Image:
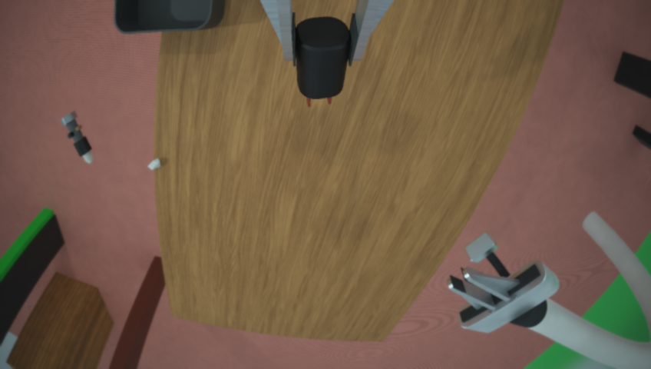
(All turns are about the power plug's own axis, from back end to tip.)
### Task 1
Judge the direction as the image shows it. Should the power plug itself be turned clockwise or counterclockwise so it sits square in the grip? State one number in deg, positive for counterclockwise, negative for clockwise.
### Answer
-9
